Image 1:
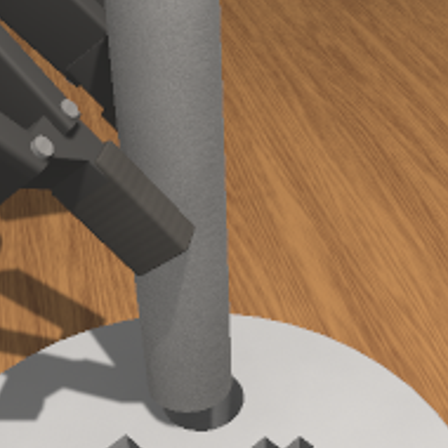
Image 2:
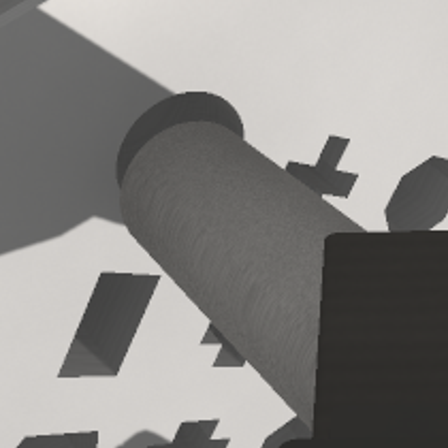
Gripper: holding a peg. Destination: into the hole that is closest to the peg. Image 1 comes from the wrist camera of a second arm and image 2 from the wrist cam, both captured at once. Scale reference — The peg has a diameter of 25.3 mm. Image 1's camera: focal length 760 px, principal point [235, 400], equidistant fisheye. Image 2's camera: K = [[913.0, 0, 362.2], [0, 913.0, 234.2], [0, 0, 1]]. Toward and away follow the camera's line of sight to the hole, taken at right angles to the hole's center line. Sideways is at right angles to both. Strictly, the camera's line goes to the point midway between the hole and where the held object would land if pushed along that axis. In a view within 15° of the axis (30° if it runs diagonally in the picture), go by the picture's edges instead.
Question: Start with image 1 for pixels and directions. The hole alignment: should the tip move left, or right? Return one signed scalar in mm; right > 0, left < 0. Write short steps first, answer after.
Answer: Tip at [189, 383], hole at [202, 398]
Gap along the axis ≈ 8.0 mm
Pushed straight in, it lands at [192, 399]
Its miss has a component of 10.7 px left
Scale that way ≈ 3.23 px/mm
Offset = 10.7 / 3.23 = 3.3 mm
So: 3.3
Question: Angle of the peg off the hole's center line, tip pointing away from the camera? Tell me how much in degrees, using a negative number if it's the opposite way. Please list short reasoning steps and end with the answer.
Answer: Tip at [189, 383]
50 mm back along its center line: [178, 239]
If it were straight, that would be at [172, 254]
The difference has a component of 15.2 px farther from the camera
At about 2.41 px/mm, that's 15.2 / 2.41 = 6.3 mm
Its rear end leans asin(6.3 / 50) = 7° that way, so its tip points closer to the camera
So: -7
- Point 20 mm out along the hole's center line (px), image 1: [197, 354]
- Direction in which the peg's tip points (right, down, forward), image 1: [0.02, 0.73, 0.68]
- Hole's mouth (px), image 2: [182, 155]
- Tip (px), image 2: [189, 189]
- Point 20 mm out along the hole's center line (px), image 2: [238, 213]
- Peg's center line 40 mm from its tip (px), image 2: [311, 299]
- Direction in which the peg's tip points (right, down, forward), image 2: [-0.57, -0.43, 0.70]
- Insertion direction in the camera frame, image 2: [-0.58, -0.53, 0.61]
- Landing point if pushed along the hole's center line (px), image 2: [168, 167]
